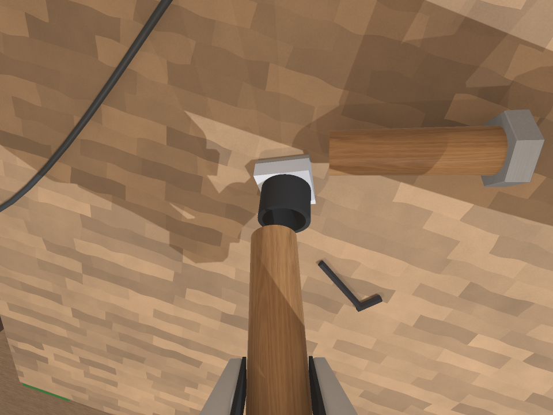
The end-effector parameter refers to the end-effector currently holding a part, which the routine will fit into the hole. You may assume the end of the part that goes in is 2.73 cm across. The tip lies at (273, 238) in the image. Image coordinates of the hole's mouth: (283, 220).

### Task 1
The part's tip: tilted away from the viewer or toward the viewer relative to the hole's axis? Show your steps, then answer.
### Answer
If it were straight, the part would be seen about 61° from end-on
It's seen about 56° from end-on
Its rear end leans 61 - 56 = 5° toward the viewer, so its tip points away from the viewer
Answer: away
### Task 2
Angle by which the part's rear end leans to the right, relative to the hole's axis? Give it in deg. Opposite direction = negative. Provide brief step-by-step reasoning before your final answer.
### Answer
Tip at (273, 238)
50 mm back along its center line: (276, 324)
If it were straight, that would be at (265, 326)
The difference has a component of 10.5 px to the right
At about 2.03 px/mm, that's 10.5 / 2.03 = 5.2 mm
Its rear end leans asin(5.2 / 50) = 6° that way, so its tip points to the left
Answer: 6
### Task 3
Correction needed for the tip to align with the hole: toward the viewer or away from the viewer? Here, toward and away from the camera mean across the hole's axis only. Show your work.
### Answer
Tip at (273, 238), hole at (283, 220)
Gap along the axis ≈ 18.8 mm
Pushed straight in, it lands at (276, 212)
Its miss has a component of 7.8 px toward the viewer
Scale that way ≈ 0.84 px/mm
Offset = 7.8 / 0.84 = 9.3 mm
Answer: away
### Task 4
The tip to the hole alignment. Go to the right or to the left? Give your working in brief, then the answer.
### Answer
Tip at (273, 238), hole at (283, 220)
Gap along the axis ≈ 18.8 mm
Pushed straight in, it lands at (276, 212)
Its miss has a component of 8.4 px to the left
Scale that way ≈ 1.55 px/mm
Offset = 8.4 / 1.55 = 5.4 mm
Answer: right
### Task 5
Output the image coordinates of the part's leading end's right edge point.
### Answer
(296, 238)
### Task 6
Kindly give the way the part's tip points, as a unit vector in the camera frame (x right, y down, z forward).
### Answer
[-0.03, -0.77, 0.64]
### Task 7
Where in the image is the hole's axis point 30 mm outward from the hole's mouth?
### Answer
(280, 263)
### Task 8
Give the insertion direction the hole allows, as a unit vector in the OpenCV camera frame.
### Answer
[0.07, -0.82, 0.57]
